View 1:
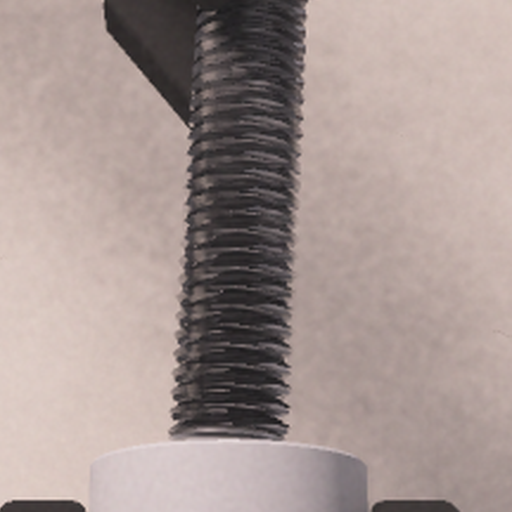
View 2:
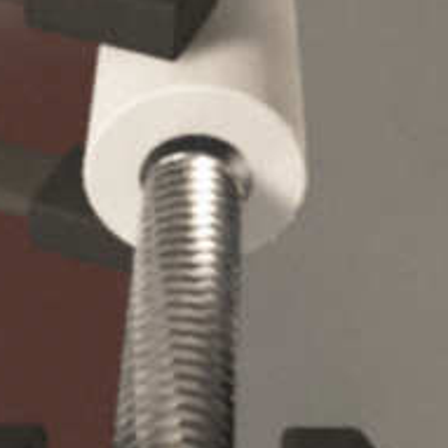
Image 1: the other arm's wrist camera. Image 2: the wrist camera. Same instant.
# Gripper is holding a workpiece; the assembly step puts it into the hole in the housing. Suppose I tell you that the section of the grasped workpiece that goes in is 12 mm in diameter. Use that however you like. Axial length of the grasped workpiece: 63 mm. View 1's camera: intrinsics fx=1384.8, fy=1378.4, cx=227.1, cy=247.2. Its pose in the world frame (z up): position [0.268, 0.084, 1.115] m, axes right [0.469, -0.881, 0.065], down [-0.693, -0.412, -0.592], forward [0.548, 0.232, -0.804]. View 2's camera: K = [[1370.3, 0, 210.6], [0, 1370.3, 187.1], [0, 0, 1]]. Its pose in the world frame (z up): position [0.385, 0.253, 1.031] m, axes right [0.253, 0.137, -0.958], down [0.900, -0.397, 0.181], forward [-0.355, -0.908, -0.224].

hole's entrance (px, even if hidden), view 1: [228, 465]
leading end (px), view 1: [228, 446]
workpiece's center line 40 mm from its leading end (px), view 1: [248, 66]
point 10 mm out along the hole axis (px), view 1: [228, 364]
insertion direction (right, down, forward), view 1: [0.00, 0.94, -0.33]
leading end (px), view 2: [192, 189]
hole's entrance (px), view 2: [196, 179]
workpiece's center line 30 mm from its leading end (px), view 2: [179, 386]
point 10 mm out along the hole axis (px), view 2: [194, 234]
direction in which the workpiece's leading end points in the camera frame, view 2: [0.04, -0.66, 0.75]
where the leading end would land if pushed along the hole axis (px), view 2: [193, 179]
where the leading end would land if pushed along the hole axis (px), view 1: [228, 465]
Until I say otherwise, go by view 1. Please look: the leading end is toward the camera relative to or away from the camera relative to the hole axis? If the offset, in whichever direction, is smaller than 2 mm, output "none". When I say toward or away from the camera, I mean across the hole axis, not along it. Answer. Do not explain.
none
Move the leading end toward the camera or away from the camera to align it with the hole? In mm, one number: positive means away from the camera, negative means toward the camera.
0.4
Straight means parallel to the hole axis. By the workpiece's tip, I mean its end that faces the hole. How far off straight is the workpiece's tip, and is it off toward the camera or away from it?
2°, away from the camera
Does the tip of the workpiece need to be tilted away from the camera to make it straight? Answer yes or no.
no
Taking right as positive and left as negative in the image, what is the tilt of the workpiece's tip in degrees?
-3°
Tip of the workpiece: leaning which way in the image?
Left
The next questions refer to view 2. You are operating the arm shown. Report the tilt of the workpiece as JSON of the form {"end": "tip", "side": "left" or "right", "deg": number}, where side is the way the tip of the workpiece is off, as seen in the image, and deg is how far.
{"end": "tip", "side": "right", "deg": 2}
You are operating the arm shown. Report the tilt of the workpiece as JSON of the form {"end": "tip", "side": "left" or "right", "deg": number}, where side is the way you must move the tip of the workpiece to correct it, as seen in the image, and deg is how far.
{"end": "tip", "side": "left", "deg": 2}
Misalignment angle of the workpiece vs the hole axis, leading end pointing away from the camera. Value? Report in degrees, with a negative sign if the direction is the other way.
-3
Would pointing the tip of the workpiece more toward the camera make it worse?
Yes
